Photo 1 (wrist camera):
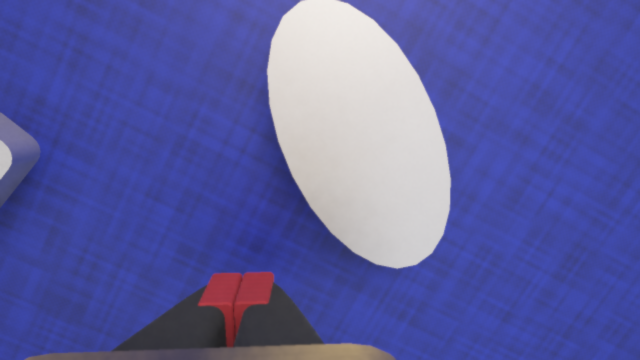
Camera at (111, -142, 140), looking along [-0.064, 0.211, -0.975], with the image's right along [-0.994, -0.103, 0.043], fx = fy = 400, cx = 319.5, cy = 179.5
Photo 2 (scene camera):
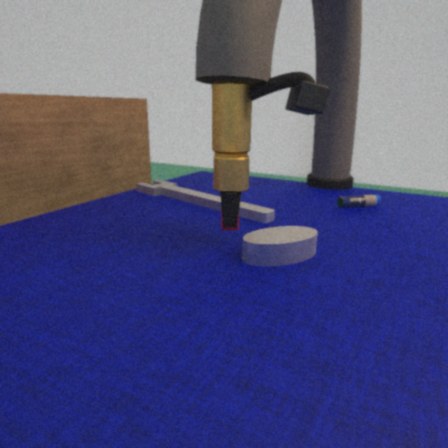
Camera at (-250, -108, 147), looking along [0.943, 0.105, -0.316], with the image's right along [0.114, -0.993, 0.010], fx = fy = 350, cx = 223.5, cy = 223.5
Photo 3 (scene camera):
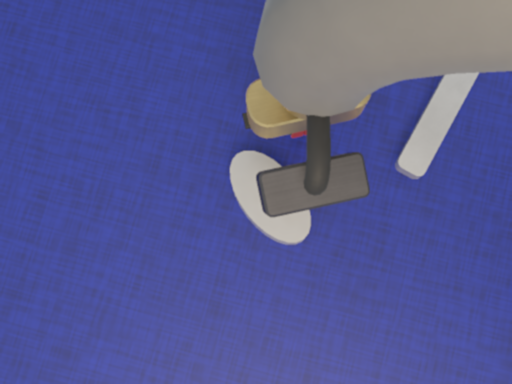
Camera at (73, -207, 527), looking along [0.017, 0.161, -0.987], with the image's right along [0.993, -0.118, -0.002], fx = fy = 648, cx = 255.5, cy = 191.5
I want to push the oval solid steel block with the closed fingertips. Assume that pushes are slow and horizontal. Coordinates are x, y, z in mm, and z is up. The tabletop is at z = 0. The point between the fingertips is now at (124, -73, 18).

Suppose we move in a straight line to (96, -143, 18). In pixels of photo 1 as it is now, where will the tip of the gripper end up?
(352, 94)

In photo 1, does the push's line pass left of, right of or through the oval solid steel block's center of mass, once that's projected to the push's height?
Left of it

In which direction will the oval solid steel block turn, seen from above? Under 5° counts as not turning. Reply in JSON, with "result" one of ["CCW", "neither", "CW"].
{"result": "CW"}

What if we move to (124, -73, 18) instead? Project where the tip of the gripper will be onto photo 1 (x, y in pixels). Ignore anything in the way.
(243, 299)
